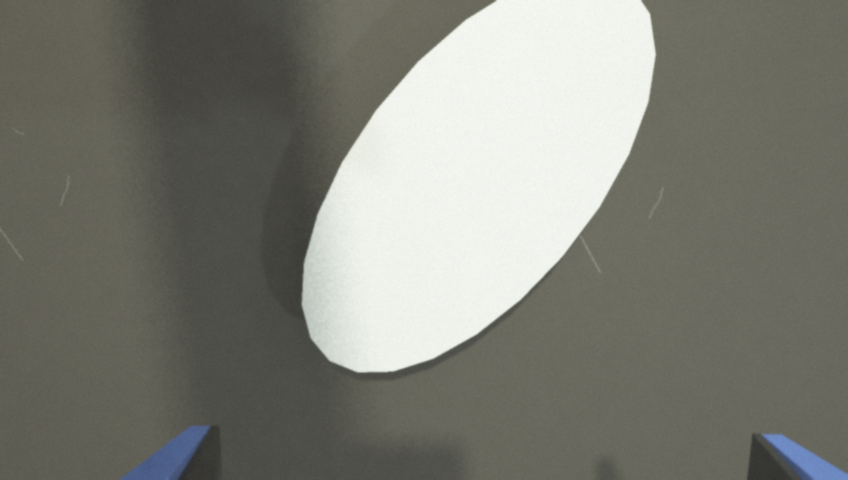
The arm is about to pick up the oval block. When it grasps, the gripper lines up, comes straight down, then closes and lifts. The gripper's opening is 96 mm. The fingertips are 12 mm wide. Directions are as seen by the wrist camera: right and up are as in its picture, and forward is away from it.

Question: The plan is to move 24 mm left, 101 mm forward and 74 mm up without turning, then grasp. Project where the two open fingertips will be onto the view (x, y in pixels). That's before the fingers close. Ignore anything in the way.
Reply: (234, 133) and (533, 136)

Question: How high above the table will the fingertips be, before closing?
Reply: 13 mm

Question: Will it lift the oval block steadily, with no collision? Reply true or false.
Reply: false

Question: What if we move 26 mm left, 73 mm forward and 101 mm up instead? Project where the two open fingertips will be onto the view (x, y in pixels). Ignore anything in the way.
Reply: (199, 22) and (539, 25)

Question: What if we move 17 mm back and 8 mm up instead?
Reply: (191, 435) and (796, 444)

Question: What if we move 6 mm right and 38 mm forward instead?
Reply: (293, 407) and (703, 413)

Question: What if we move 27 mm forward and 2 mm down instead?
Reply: (256, 429) and (692, 435)

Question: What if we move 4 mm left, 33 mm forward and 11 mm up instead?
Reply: (242, 363) and (664, 369)

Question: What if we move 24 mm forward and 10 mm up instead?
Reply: (252, 374) and (698, 380)
